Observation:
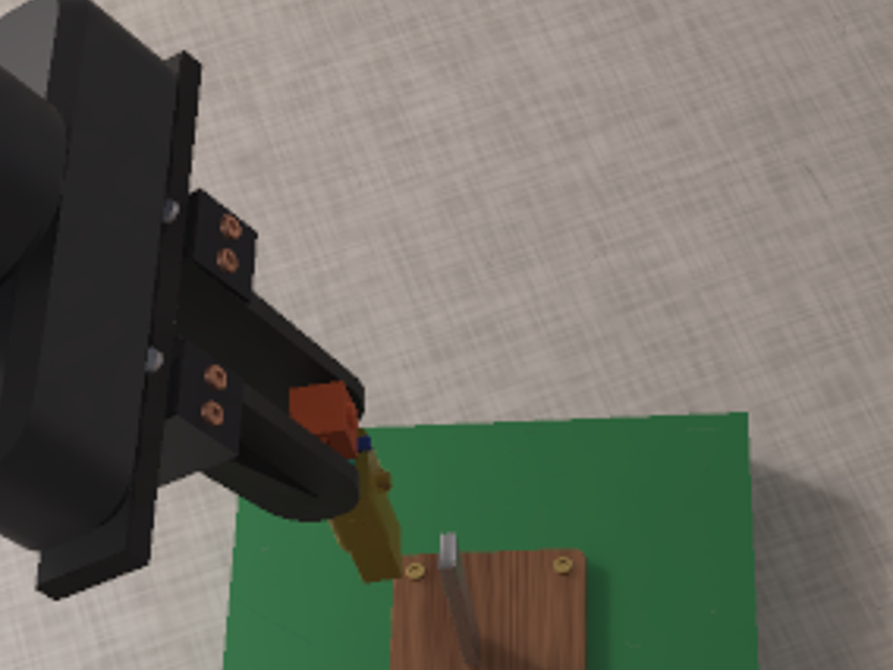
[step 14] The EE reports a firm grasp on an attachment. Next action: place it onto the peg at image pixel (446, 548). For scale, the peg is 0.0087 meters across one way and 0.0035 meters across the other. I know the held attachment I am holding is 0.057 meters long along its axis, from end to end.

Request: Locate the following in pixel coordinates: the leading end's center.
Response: (382, 554)
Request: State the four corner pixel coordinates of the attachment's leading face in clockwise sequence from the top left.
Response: (361, 530), (400, 524), (403, 578), (363, 584)
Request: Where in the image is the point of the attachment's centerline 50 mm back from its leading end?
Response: (325, 428)
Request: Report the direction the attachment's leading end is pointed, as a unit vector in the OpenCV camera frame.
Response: [0.10, 0.47, 0.87]
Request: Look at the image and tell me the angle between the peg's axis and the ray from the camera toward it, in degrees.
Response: 33°
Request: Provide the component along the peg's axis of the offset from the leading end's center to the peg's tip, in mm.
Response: 0.5 mm
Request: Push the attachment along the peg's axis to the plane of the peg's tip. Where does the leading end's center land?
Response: (382, 555)
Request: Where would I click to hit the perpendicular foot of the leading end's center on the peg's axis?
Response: (446, 547)
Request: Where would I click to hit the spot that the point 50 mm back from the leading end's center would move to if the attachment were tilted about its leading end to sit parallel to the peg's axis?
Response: (342, 424)
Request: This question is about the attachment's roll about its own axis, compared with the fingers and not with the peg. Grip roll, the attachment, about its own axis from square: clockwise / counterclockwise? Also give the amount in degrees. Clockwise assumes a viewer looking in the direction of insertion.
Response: Counterclockwise, 5°
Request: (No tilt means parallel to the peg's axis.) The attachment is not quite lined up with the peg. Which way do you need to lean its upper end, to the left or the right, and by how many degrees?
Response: To the right, 4°
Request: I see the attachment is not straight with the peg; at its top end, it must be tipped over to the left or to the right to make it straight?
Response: It must be tipped to the right.
